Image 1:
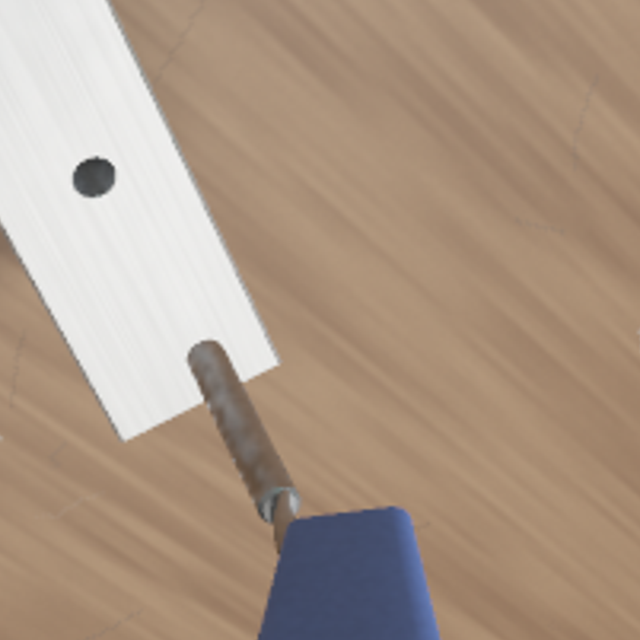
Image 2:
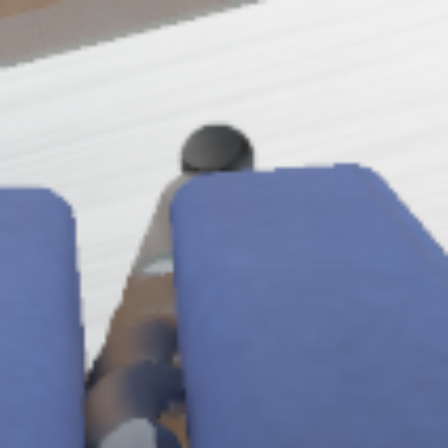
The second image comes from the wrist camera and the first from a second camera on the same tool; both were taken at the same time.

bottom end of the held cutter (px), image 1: [205, 355]
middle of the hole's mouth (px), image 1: [94, 177]
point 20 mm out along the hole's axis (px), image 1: [148, 297]
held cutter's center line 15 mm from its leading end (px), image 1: [255, 456]
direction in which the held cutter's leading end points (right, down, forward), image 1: [-0.27, -0.61, 0.75]
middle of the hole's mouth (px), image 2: [217, 160]
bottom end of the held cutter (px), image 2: [195, 209]
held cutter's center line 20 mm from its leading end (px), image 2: [172, 287]
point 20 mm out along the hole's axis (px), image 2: [235, 210]
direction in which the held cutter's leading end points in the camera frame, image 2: [0.11, -0.06, 0.99]
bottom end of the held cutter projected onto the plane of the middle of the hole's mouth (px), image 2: [174, 128]
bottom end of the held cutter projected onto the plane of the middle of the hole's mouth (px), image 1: [109, 150]

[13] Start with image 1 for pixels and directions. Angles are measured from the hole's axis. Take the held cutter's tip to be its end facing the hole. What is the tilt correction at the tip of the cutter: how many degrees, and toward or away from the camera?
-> 4° toward the camera

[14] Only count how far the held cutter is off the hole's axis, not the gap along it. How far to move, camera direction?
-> 2 mm away from the camera.

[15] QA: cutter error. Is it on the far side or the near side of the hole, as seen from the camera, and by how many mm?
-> Near side, 2 mm
